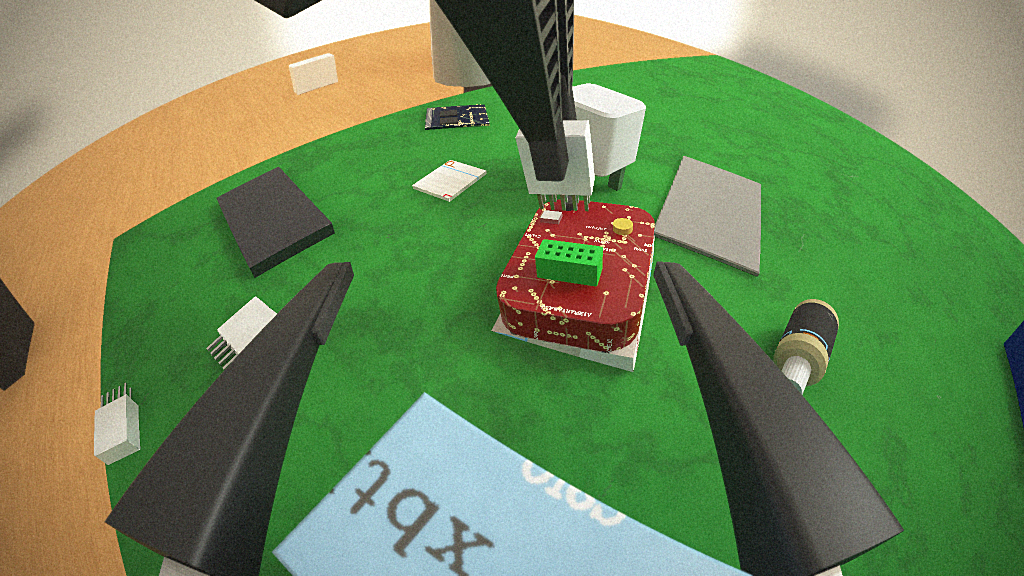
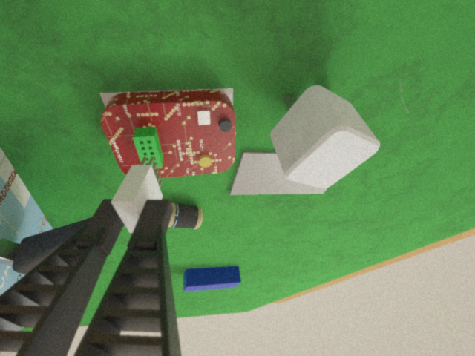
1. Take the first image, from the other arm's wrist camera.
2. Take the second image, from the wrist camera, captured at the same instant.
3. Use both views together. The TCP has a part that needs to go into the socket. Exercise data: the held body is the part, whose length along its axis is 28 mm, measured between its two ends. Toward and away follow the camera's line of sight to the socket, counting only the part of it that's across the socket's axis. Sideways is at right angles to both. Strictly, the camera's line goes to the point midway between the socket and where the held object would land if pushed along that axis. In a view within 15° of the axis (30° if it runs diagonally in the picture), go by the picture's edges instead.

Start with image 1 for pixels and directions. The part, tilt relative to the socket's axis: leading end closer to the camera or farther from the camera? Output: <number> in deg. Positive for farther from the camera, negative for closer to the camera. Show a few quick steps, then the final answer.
If it were straight, the part would be seen about 58° from end-on
It's seen about 48° from end-on
Its back end leans 58 - 48 = 10° closer to the camera, so its leading end points farther from the camera
So: 10

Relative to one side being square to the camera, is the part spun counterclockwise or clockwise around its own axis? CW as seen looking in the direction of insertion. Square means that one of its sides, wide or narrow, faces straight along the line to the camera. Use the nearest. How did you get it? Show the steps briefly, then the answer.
Across its leading end, its midline runs from (541, 204) to (589, 206)
Square to the camera, that would run from (541, 208) to (589, 201)
So it's rolled about 15° clockwise
So: Clockwise

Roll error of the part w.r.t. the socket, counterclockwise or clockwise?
Counterclockwise

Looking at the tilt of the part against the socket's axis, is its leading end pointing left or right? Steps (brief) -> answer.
Leading end at (565, 205)
10 mm back along its center line: (561, 180)
If it were straight, that would be at (563, 176)
The difference has a component of 2.6 px left
At about 3.4 px/mm, that's 2.6 / 3.4 = 0.8 mm
Its back end leans asin(0.8 / 10) = 5° that way, so its leading end points right
So: Right

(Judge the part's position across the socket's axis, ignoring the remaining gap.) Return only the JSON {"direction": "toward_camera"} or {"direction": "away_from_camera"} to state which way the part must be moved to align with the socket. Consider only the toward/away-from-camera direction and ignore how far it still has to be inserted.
{"direction": "toward_camera"}

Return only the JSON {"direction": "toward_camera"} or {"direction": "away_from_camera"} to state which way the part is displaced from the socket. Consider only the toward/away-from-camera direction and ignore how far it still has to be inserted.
{"direction": "away_from_camera"}
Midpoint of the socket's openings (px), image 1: (569, 251)
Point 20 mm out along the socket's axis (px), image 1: (566, 198)
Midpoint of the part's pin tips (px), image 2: (153, 169)
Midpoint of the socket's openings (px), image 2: (148, 153)
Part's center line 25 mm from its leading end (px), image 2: (134, 212)
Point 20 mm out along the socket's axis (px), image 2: (143, 181)
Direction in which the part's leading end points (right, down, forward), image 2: [0.04, -0.68, 0.73]
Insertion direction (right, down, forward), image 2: [-0.16, -0.70, 0.70]
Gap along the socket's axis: 14.8 mm
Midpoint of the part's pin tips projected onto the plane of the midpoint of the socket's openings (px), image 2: (156, 150)
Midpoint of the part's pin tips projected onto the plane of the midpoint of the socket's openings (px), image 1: (567, 243)

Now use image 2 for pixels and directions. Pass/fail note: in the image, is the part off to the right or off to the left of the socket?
Off to the right
